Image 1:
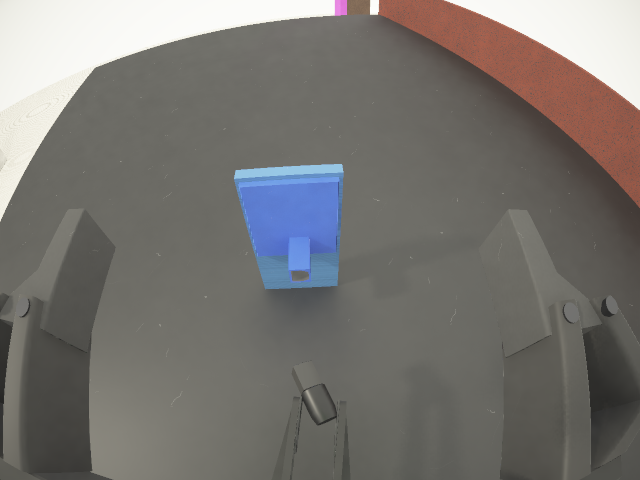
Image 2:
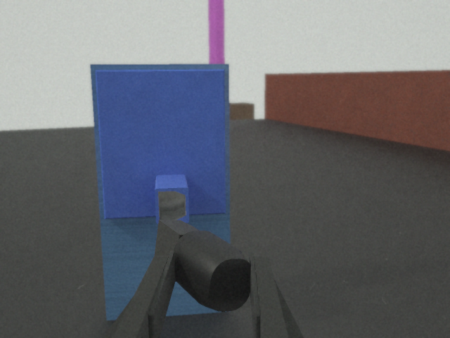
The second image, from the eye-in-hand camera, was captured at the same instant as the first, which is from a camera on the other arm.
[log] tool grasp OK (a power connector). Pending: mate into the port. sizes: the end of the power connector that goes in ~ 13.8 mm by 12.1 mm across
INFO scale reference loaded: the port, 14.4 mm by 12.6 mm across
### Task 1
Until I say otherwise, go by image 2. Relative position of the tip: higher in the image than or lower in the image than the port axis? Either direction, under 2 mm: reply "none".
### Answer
higher
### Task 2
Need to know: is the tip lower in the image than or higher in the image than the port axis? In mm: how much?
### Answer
higher, 9 mm
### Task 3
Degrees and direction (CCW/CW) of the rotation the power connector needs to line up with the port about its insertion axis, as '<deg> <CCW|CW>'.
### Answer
10 CCW
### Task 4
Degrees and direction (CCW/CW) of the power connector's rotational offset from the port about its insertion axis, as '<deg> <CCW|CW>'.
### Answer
10 CW
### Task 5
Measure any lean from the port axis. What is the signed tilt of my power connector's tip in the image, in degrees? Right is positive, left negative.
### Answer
-22°
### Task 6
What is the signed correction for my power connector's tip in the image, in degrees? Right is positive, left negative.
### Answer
22°
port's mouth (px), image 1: (300, 276)
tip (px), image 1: (301, 366)
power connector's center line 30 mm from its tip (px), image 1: (322, 410)
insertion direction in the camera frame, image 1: [-0.05, -0.78, 0.62]
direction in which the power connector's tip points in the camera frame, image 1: [-0.42, -0.70, 0.58]
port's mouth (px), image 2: (172, 205)
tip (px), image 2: (173, 241)
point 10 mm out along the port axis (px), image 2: (172, 212)
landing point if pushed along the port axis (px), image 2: (170, 188)
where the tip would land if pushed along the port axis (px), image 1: (298, 269)
